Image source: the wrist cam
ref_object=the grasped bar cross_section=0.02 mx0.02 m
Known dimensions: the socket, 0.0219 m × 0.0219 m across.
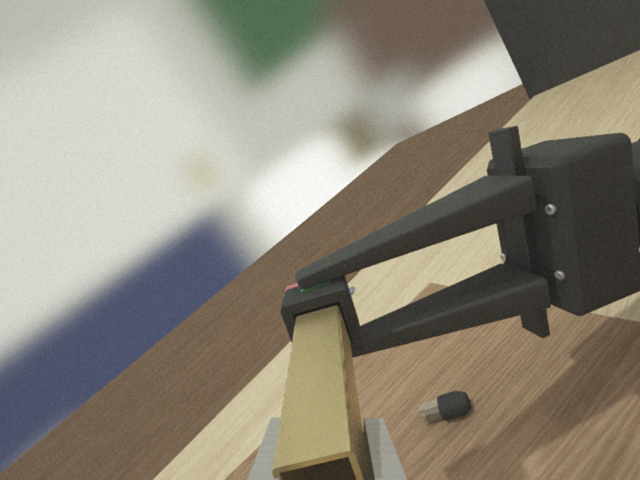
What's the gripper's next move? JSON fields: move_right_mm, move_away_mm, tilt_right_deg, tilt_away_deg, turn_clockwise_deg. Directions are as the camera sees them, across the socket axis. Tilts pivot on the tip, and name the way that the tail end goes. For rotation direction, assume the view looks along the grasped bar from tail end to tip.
{"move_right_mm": -0.1, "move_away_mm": 0.2, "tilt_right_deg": 0, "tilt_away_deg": 0, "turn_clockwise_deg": 0}
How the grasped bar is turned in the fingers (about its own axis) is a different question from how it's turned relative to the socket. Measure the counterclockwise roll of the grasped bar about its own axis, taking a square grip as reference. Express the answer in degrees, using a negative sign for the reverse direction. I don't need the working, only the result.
17
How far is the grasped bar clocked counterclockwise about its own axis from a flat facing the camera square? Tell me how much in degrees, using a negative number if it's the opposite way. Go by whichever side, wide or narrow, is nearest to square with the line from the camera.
17
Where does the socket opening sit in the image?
(322, 329)
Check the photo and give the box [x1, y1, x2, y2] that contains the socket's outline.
[292, 301, 353, 356]
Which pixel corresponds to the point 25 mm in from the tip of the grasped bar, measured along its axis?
(323, 362)
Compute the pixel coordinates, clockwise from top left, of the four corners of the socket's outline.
(292, 314), (339, 301), (353, 343), (307, 356)
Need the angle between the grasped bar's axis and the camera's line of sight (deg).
28
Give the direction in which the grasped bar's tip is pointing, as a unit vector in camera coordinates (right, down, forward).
[0.02, -0.27, 0.96]
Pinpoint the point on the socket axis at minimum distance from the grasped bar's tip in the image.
(322, 330)
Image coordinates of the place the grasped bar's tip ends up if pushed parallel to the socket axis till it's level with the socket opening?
(323, 329)
